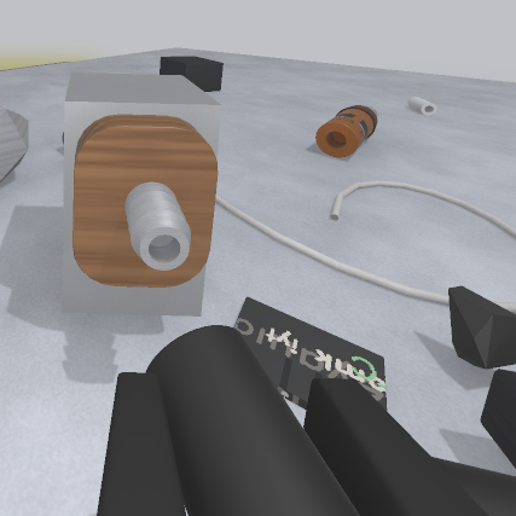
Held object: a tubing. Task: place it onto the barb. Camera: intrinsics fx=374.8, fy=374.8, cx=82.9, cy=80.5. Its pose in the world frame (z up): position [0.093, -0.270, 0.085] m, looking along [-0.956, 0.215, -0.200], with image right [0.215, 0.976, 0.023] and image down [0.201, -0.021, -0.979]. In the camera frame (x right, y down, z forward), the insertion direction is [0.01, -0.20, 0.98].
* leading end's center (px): (194, 364)
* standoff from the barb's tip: 21.9 mm
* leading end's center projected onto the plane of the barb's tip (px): (162, 258)

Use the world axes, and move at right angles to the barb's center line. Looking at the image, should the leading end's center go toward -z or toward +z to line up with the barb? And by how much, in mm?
+z, 2.1 mm

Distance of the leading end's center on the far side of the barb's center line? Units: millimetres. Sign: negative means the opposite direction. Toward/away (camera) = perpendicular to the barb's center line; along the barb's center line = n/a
2.0

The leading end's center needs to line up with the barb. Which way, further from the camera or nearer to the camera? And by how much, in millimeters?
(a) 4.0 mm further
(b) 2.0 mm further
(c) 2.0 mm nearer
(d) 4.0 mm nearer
c

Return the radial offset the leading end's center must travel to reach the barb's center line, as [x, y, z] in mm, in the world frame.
[0.0, 0.2, 2.1]
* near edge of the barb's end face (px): (158, 227)

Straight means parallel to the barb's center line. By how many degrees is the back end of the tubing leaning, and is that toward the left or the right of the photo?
11°, toward the right.

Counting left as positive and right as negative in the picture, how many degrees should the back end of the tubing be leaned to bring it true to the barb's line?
11°

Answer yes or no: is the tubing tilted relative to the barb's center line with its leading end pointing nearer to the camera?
yes

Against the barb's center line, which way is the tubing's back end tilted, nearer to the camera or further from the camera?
further
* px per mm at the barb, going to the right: 5.2
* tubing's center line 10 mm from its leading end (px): (239, 455)

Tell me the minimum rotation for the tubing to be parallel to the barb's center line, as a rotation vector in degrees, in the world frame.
[-2, -10, -16]
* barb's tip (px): (164, 248)
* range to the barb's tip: 8.1 cm
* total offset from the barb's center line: 2.1 mm
